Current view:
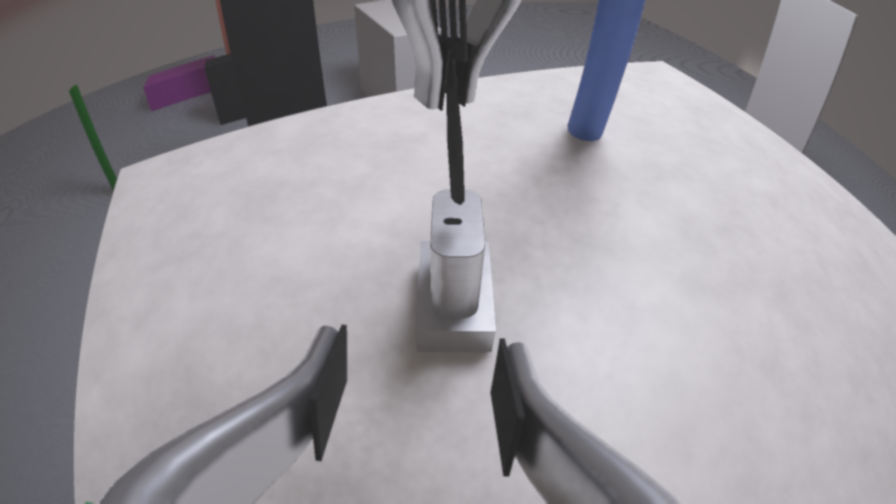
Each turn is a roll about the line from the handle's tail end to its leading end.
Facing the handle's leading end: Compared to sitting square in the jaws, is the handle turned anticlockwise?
no
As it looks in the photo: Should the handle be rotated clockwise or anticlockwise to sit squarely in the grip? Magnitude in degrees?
clockwise, 23°
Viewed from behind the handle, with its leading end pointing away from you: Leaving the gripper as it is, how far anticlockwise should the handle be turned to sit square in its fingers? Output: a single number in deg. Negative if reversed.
-23
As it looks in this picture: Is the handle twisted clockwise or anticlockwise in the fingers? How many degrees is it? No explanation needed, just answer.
anticlockwise, 23°
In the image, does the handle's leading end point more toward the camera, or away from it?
away
